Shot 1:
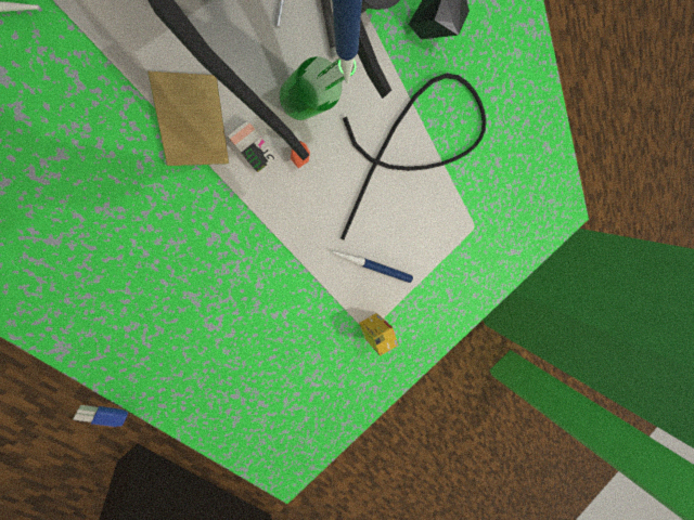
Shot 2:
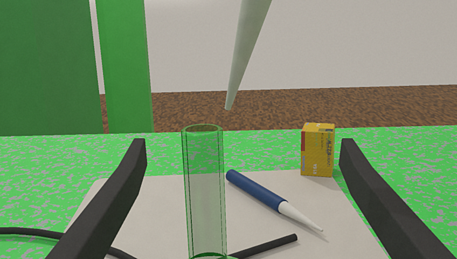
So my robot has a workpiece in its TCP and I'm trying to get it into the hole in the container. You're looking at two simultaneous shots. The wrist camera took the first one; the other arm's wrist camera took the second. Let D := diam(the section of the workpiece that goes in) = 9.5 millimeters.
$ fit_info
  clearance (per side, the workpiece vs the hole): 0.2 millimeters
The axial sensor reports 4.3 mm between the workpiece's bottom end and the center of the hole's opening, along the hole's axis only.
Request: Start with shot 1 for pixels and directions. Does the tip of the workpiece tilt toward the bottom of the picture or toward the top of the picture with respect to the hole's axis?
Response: Down
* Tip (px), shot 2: x=227, y=108
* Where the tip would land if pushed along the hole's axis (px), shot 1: x=344, y=83
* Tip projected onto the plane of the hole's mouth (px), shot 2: x=228, y=121
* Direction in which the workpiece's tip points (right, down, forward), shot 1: [0.00, -0.19, 0.98]
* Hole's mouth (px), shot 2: x=201, y=128
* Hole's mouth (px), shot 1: x=347, y=65

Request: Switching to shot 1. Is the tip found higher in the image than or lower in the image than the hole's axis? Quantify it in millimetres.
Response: Lower, 10.7 mm
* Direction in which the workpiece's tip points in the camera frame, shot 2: [-0.22, 0.80, 0.57]
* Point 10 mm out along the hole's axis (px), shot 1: x=353, y=60
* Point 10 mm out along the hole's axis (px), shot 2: x=200, y=96
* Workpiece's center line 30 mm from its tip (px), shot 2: x=250, y=20

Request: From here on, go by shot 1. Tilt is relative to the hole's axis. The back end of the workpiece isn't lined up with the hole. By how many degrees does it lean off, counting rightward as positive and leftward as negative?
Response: -23°
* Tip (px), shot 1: x=346, y=82
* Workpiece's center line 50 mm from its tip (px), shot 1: x=346, y=42
